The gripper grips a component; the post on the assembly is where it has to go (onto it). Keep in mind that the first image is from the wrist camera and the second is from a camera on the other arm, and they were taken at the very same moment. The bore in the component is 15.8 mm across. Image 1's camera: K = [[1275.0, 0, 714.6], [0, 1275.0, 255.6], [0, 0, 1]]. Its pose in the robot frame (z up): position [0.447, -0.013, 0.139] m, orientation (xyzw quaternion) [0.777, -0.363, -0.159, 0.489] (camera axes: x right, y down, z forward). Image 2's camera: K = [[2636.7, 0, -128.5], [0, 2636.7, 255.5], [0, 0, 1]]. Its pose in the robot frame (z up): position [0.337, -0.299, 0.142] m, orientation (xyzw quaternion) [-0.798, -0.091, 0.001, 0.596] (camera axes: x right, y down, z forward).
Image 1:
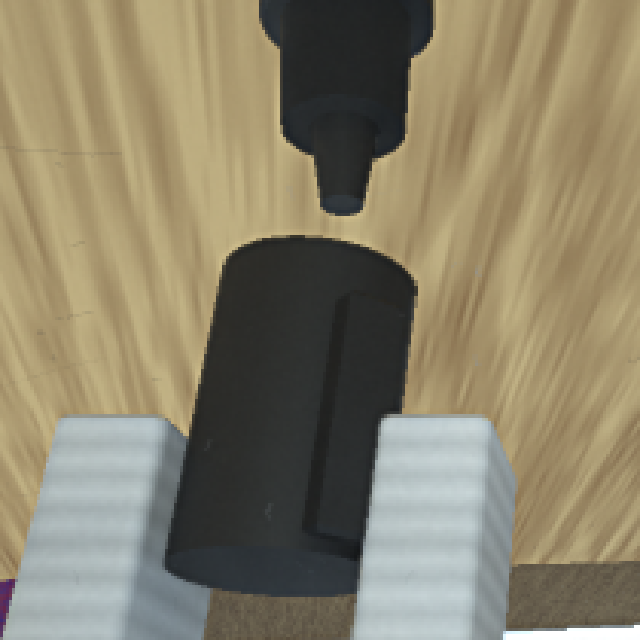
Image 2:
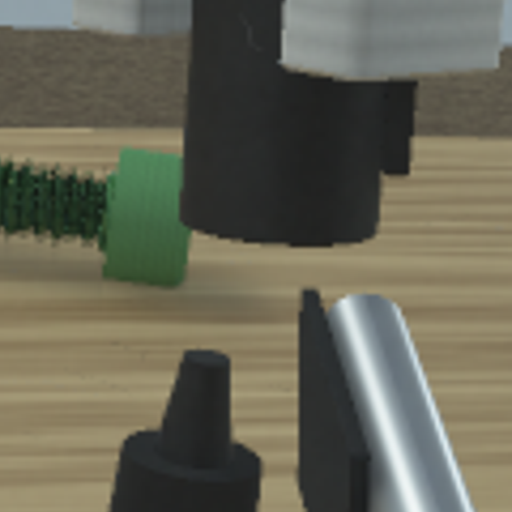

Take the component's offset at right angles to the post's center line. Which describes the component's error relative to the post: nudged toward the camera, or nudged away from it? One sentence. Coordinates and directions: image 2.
It's nudged away from the camera.
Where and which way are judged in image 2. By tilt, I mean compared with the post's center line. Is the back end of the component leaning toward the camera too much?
No
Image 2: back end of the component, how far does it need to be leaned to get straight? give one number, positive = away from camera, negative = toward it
-4.2°
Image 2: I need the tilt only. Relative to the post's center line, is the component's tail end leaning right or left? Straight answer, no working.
Left
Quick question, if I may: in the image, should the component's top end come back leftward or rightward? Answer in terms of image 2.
It should come back 4.6° rightward.
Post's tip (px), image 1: (341, 205)
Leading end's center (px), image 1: (322, 278)
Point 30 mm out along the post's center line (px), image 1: (332, 480)
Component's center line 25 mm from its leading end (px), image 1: (280, 535)
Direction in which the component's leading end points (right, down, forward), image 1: [0.00, -0.88, 0.47]
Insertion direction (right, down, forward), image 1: [-0.11, -0.88, 0.47]
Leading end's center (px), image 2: (277, 227)
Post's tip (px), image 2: (207, 356)
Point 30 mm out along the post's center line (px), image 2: (256, 34)
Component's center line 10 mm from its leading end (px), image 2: (285, 118)
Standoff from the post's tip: 11.9 mm
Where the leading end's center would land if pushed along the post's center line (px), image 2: (258, 350)
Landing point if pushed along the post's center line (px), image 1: (326, 174)
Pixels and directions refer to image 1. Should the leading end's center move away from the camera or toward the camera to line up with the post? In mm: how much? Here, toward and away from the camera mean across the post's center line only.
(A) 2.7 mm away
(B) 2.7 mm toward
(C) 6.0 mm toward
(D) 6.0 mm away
D
